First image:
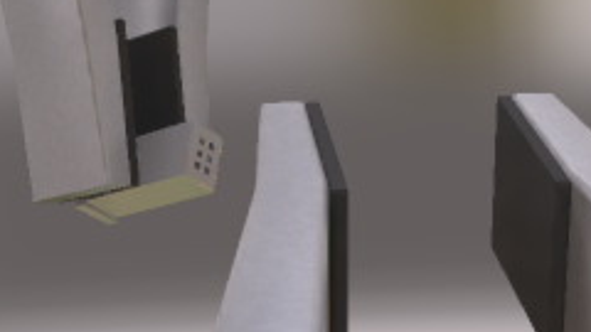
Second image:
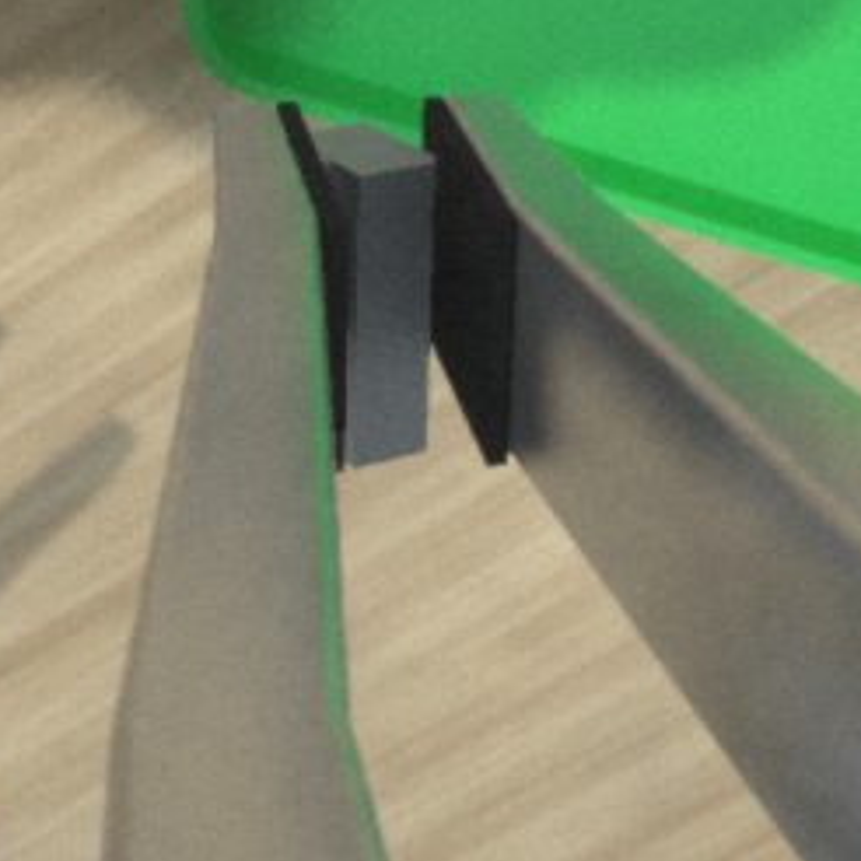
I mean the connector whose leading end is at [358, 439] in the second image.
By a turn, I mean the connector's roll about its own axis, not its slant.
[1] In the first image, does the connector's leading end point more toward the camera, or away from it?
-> toward
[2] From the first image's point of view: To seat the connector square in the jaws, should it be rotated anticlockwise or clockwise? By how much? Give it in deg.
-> anticlockwise, 23°
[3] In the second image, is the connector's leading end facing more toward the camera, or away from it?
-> away
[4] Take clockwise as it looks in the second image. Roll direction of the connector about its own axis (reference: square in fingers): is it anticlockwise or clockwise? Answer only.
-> anticlockwise
